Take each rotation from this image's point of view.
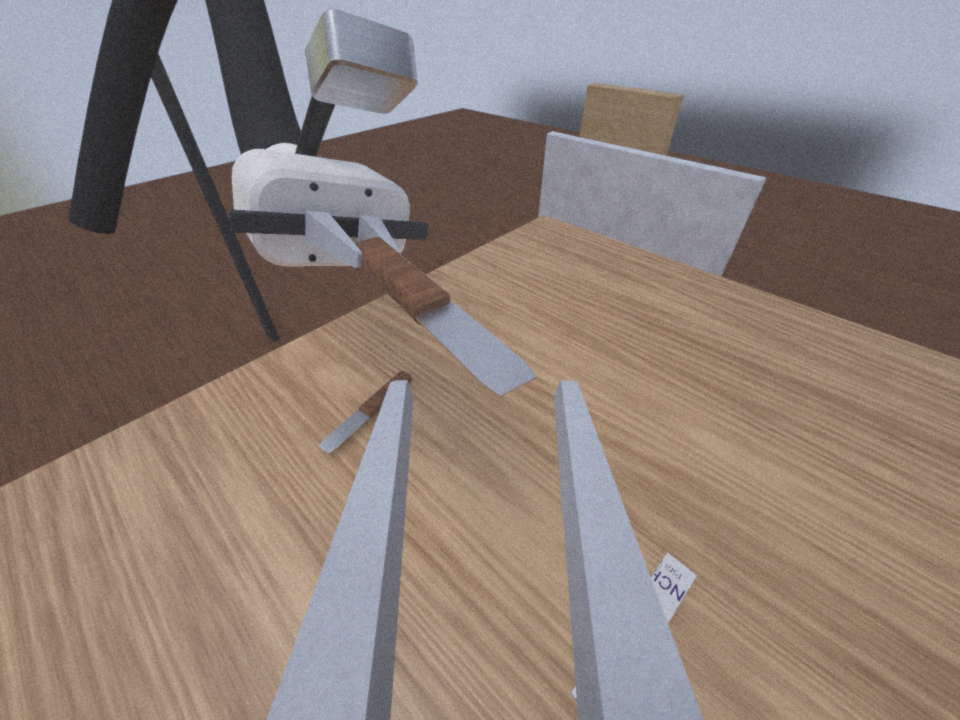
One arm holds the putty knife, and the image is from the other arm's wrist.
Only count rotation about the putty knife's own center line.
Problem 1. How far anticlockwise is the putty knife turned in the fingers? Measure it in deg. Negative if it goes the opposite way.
17

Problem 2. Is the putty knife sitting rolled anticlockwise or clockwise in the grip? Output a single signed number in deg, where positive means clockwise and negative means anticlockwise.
-17
